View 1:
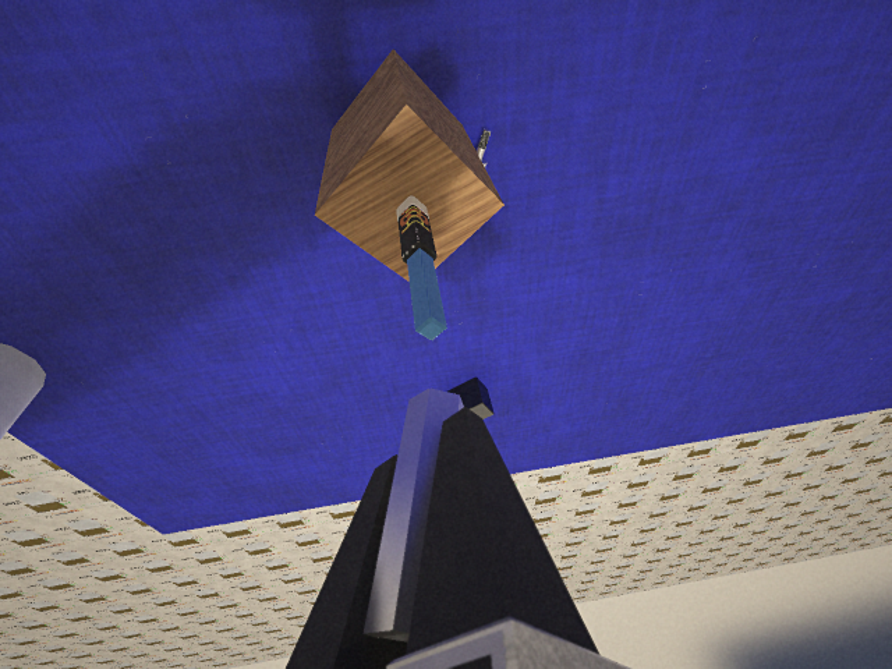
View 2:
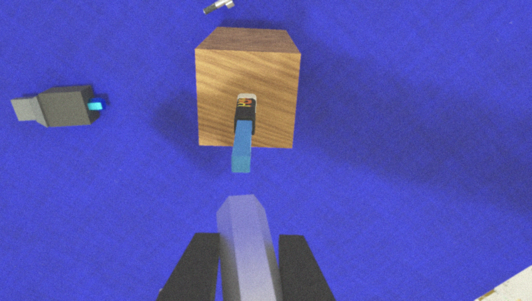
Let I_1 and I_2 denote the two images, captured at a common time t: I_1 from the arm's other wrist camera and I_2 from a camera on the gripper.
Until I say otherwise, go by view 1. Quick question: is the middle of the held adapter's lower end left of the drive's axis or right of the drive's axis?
Left

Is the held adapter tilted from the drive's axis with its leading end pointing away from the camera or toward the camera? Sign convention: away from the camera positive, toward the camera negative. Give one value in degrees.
+1
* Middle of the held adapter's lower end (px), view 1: [438, 405]
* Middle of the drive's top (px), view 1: [431, 331]
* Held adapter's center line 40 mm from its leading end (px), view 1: [410, 617]
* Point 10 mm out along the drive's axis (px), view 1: [436, 358]
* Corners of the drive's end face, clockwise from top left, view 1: [417, 332], [431, 320], [445, 329], [431, 341]
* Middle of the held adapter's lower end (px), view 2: [240, 209]
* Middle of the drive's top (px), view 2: [240, 165]
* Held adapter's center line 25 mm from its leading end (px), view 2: [253, 293]
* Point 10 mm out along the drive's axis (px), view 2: [239, 180]
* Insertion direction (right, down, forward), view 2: [-0.02, -0.44, 0.90]
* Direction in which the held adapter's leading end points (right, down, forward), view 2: [-0.17, -0.58, 0.80]
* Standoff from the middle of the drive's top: 24 mm
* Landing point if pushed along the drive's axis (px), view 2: [243, 167]
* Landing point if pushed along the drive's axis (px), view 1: [427, 332]

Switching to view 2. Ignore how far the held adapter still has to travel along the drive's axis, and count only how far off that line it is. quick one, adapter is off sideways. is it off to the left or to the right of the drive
to the right

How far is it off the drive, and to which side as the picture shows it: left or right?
1 mm to the right
